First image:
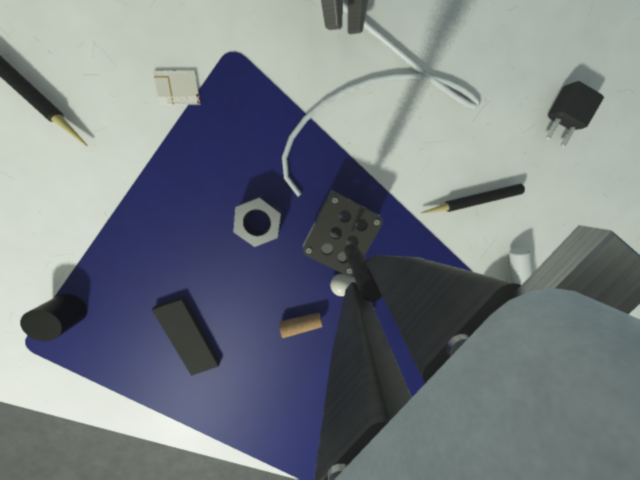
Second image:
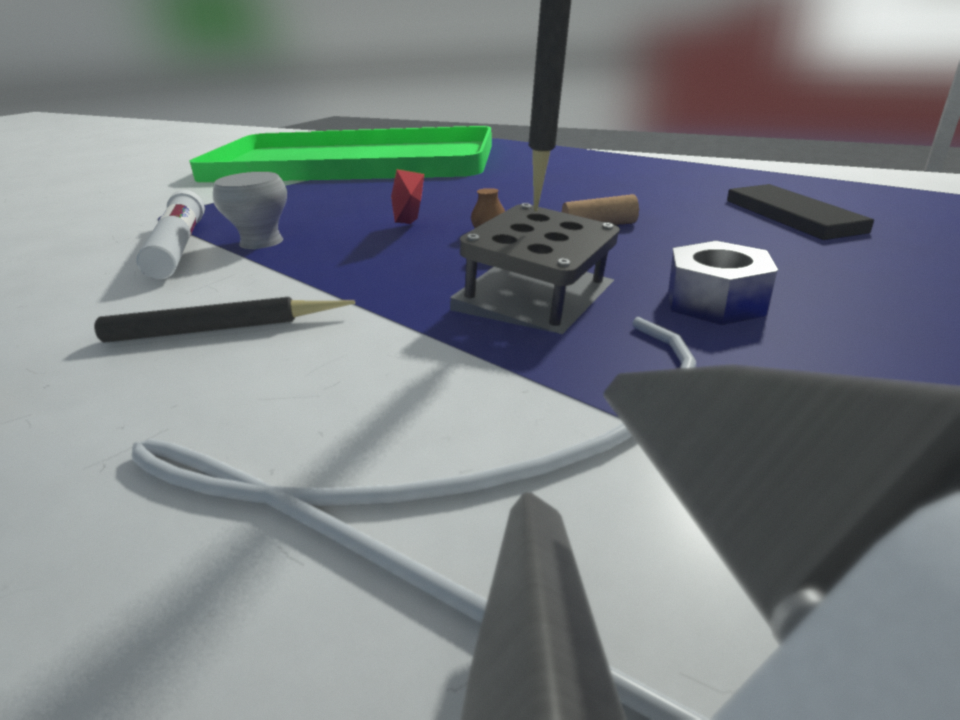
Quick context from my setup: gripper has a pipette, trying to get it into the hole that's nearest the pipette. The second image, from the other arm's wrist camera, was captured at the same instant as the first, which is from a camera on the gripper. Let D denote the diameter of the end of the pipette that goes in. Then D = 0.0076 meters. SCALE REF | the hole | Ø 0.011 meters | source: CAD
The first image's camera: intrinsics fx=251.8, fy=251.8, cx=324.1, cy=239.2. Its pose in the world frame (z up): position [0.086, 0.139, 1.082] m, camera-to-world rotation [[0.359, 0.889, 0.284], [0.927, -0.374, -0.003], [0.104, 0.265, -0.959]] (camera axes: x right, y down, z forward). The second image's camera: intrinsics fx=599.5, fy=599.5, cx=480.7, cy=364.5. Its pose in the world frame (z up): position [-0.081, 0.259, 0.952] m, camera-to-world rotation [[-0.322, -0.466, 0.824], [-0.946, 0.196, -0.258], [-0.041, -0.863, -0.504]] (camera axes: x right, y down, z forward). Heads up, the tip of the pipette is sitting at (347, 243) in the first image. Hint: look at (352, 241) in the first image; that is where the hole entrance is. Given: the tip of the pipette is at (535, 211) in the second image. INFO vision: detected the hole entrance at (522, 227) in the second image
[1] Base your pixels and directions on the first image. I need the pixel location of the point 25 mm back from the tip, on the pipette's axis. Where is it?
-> (351, 249)
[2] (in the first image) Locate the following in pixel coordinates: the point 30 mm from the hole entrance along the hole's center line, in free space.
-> (356, 250)
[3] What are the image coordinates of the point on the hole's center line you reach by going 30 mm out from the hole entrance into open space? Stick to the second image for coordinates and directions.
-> (529, 158)
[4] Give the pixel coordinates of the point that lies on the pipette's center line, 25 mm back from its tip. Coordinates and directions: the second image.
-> (541, 152)
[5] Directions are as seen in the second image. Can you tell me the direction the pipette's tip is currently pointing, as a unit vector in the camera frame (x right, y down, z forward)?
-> [-0.04, 0.82, 0.57]
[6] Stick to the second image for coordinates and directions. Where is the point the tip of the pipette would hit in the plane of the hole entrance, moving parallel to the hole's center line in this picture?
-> (533, 228)
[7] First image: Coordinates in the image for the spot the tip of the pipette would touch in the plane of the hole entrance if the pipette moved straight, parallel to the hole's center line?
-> (346, 241)
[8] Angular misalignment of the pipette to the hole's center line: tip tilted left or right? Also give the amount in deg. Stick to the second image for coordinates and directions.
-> right, 1 degree
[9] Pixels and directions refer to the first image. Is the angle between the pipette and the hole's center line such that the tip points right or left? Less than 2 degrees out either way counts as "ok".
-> ok
